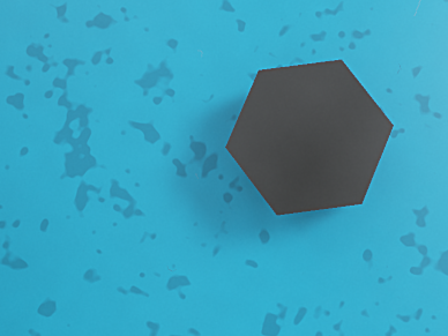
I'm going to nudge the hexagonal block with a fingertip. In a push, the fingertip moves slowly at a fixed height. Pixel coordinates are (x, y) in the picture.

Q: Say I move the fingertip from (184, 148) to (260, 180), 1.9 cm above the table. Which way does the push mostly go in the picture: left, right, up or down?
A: right

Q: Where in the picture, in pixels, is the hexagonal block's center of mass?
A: (309, 140)

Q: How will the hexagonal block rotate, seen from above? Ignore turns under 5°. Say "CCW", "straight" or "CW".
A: CCW
